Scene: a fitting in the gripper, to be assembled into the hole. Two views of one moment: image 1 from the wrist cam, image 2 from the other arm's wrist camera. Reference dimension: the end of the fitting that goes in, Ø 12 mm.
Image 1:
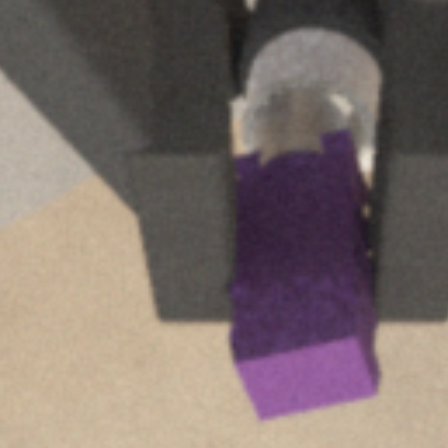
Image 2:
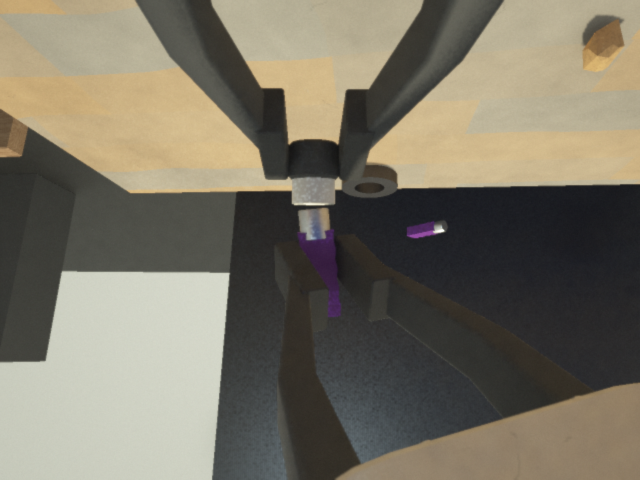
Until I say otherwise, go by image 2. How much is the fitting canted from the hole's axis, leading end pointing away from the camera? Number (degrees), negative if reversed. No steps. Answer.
-2
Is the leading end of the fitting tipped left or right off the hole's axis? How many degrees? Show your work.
Leading end at (313, 209)
20 mm back along its center line: (317, 258)
If it were straight, that would be at (313, 258)
The difference has a component of 4.9 px right
At about 2.48 px/mm, that's 4.9 / 2.48 = 2.0 mm
Its rear end leans asin(2.0 / 20) = 6° that way, so its leading end points left
So: Left, 6°
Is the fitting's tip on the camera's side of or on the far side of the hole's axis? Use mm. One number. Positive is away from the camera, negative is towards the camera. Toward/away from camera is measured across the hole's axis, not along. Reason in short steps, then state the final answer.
Image 2: leading end at (313, 209), hole at (313, 203)
Image 1: leading end at (301, 129), hole at (309, 136)
Let g be the gap along the axis, d the offset away from image 2's camera, and s the offset to the right in image 2
s ≈ -0.1 mm
In image 2 it looks 2.0 mm out along the axis: 1.0 g + 0.04 d = 2.0
In image 1 it looks -0.6 mm out along the axis: 0.6 g + 0.73 d - 0.32 s = -0.6
Solving: g = 2.1 mm, d = -2.6 mm
So: -2.6
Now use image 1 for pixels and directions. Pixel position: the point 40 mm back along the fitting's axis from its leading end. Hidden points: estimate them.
(305, 359)
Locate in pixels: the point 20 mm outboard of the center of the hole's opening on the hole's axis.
(294, 241)
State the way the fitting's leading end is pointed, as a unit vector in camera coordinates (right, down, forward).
[-0.03, -0.78, 0.62]
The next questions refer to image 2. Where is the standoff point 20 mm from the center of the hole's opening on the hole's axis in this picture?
(313, 253)
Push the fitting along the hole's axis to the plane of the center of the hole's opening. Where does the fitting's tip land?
(313, 203)
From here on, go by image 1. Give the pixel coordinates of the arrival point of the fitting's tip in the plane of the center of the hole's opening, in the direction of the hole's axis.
(302, 118)
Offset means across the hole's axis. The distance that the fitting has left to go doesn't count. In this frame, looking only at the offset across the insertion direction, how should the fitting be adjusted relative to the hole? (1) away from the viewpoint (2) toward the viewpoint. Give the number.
1
